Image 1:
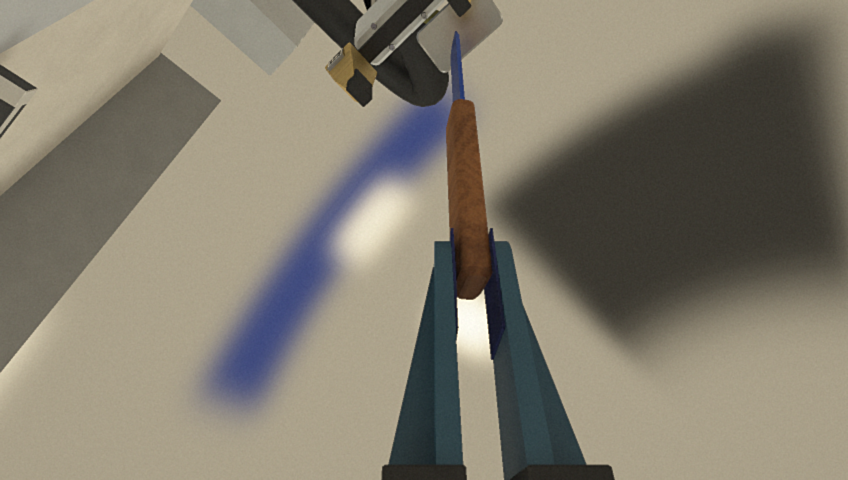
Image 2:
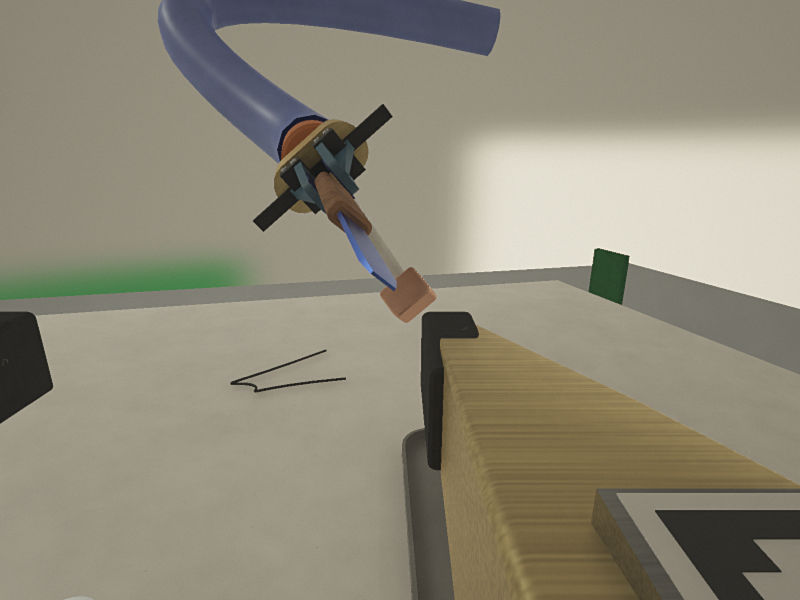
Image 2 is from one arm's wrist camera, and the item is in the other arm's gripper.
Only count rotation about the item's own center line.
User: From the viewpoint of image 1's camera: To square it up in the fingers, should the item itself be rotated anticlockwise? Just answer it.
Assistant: yes
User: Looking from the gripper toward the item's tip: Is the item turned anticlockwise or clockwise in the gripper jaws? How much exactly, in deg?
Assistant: clockwise, 9°
